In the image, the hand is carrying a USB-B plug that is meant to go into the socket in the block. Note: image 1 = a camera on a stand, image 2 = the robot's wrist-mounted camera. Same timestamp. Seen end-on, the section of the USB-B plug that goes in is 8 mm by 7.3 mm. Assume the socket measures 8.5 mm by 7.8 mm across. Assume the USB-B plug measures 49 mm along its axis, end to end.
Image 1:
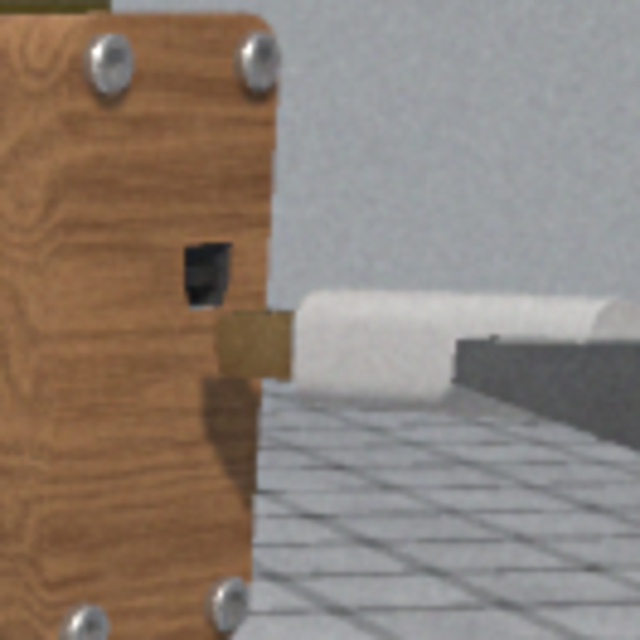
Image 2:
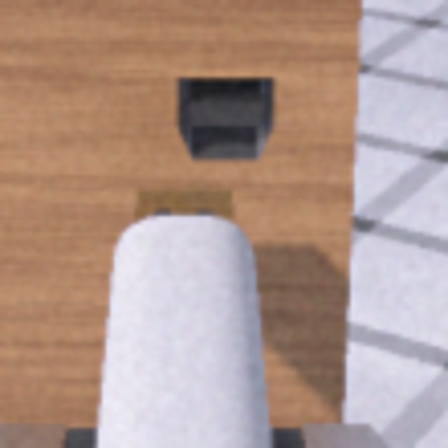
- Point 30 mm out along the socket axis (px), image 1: (422, 294)
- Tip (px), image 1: (235, 342)
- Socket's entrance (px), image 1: (207, 276)
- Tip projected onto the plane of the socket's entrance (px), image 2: (184, 191)
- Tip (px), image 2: (184, 228)
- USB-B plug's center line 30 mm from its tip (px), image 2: (184, 401)

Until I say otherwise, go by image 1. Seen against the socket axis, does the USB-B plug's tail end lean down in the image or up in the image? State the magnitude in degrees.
Up, 2°
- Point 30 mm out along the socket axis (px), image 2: (235, 277)

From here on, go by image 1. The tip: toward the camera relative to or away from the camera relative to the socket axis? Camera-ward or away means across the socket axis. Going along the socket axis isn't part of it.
Toward

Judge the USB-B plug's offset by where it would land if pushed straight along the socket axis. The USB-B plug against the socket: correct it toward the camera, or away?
away
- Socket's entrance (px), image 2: (225, 118)
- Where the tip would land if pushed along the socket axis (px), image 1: (184, 337)
